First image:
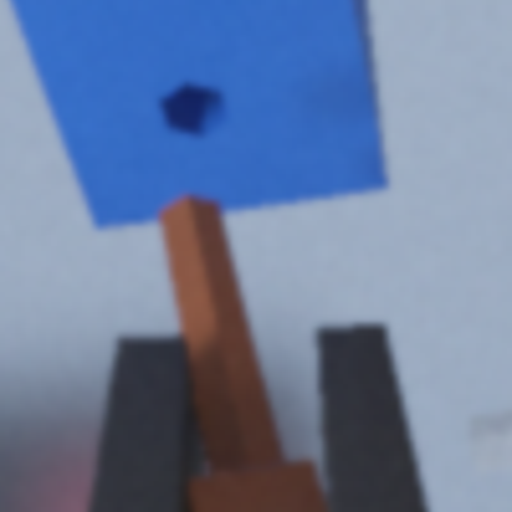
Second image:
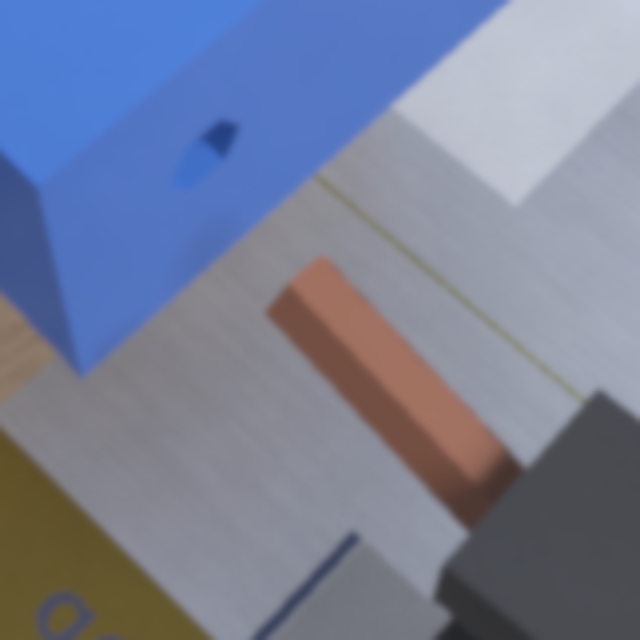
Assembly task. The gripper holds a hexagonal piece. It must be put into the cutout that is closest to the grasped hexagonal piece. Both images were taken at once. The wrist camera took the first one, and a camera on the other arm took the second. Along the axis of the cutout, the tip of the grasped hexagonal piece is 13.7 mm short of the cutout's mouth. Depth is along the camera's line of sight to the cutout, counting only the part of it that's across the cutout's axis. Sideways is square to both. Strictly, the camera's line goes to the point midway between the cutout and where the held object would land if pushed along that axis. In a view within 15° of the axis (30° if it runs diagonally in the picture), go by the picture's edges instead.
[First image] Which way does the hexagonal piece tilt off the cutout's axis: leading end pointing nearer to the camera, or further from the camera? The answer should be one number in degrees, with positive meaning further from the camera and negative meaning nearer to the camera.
2.9
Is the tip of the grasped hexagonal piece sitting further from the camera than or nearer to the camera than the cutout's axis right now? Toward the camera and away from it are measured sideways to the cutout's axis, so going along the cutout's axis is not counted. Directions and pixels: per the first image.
Further
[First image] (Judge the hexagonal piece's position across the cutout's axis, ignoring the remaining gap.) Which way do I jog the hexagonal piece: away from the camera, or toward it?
toward
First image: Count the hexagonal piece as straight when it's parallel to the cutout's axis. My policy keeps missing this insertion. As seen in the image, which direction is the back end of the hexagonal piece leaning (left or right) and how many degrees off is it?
Right, 10.3 degrees
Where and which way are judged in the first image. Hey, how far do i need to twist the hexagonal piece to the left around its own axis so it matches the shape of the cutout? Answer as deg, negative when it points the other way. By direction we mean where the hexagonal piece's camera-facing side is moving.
7.8
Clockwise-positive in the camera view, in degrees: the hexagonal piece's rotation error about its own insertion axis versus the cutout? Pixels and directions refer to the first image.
7.8°
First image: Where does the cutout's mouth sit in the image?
(194, 110)
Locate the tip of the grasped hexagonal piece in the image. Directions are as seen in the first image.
(190, 219)
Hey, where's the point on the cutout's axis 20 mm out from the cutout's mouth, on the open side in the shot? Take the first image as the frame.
(186, 244)
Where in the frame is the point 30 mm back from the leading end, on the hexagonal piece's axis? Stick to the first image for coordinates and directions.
(243, 453)
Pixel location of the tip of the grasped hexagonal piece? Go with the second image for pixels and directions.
(296, 285)
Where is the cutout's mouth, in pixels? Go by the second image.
(205, 155)
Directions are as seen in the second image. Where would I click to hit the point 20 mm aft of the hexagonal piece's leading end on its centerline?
(478, 479)
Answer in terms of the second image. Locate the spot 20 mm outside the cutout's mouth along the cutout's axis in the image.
(378, 317)
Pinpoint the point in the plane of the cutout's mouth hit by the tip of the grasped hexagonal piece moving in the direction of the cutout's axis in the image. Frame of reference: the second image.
(179, 174)
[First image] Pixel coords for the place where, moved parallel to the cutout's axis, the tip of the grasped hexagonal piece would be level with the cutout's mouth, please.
(195, 130)
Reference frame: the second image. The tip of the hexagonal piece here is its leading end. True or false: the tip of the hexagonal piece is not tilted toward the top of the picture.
False
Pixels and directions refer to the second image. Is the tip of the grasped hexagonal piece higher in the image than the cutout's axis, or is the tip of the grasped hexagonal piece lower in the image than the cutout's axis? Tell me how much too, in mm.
Lower, 3 mm
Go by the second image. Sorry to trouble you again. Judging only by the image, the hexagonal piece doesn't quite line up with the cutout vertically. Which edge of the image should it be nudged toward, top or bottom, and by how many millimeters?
Top, 3 mm
